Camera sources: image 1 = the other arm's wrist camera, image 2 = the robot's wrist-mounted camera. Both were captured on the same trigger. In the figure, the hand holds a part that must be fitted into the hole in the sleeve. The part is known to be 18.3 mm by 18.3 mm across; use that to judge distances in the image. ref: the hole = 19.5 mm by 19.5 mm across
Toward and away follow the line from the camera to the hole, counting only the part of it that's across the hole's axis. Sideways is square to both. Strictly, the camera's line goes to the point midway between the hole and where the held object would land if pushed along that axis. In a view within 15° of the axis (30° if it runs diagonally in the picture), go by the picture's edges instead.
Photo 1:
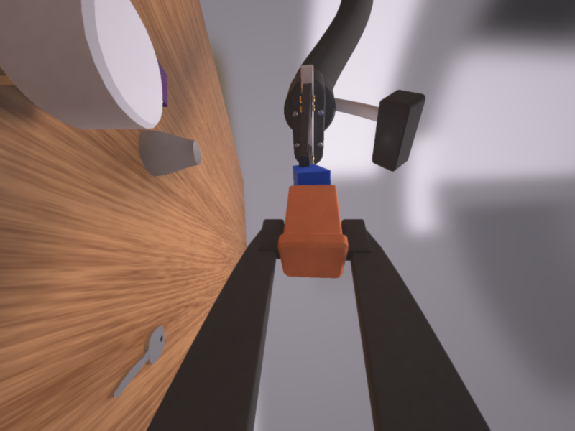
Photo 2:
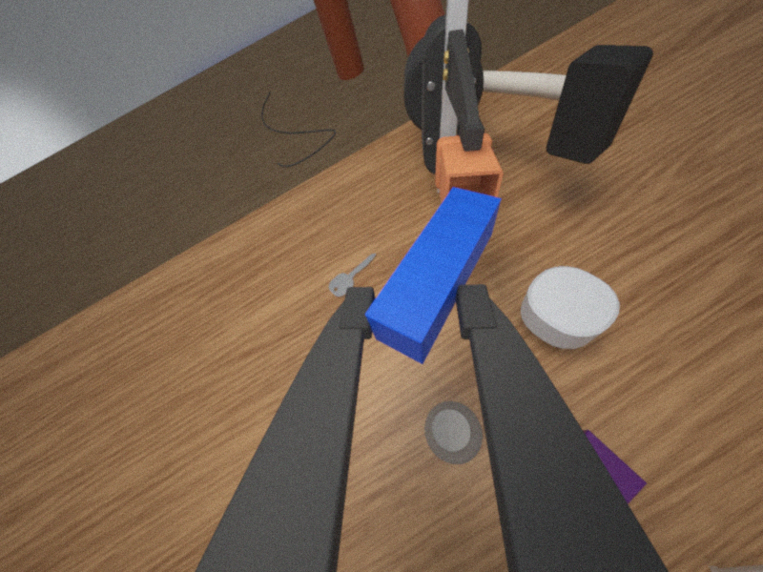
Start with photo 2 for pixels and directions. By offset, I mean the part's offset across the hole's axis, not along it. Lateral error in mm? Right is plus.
-0.6 mm

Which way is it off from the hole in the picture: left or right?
Left

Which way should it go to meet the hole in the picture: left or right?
Right

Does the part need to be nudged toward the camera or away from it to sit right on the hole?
Away from it

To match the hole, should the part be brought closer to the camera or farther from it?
Farther

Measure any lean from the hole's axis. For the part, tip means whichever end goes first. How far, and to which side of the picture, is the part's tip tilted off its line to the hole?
30° to the right

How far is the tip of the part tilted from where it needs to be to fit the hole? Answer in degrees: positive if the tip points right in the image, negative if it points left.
+30°

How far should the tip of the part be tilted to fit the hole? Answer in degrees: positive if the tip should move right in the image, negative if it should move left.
-30°
